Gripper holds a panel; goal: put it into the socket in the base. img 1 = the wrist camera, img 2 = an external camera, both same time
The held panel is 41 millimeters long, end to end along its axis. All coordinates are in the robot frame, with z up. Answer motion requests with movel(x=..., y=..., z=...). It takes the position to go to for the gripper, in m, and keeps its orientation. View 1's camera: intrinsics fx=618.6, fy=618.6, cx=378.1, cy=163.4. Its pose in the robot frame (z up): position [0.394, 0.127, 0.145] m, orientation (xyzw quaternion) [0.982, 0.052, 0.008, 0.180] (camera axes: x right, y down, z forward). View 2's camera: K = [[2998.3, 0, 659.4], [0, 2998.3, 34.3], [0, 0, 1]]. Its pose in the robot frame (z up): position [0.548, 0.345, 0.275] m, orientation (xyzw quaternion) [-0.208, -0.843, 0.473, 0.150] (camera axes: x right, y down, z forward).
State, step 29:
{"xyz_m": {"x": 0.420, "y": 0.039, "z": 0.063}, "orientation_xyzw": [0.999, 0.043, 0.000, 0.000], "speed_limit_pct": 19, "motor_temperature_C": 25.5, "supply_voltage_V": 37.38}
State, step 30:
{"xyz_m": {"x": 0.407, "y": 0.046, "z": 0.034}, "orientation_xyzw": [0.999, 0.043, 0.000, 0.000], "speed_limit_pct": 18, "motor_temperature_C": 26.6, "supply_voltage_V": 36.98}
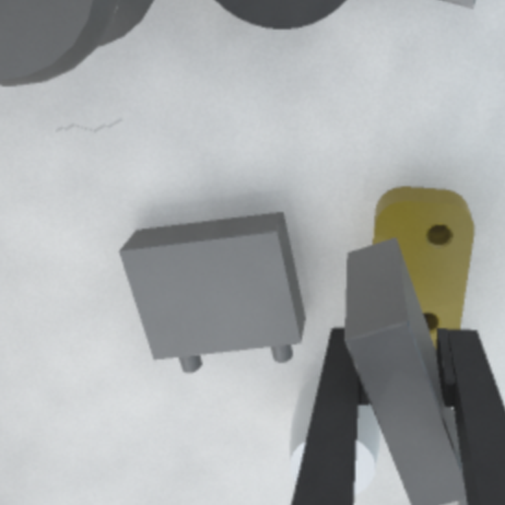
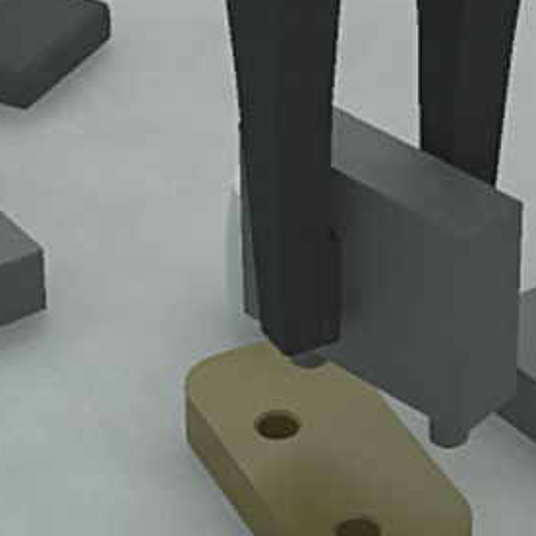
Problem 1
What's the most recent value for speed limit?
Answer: 18%

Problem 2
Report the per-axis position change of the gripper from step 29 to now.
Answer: {"x": -0.013, "y": 0.007, "z": -0.029}

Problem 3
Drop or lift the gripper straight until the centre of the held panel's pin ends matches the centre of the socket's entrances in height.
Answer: movel(x=0.407, y=0.046, z=0.024)
